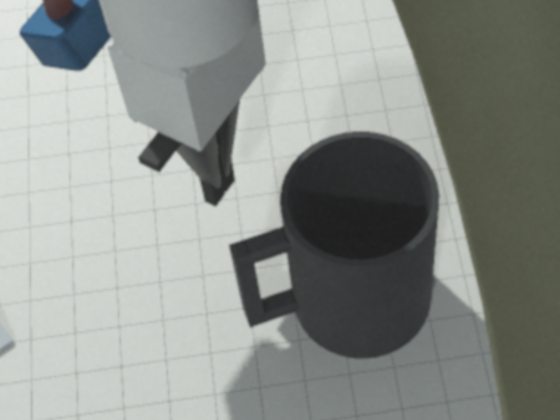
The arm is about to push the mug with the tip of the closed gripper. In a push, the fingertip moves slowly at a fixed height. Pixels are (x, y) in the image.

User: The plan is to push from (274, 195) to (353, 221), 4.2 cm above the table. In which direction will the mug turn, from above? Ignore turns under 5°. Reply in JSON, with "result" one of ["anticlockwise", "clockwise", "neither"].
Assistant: {"result": "clockwise"}
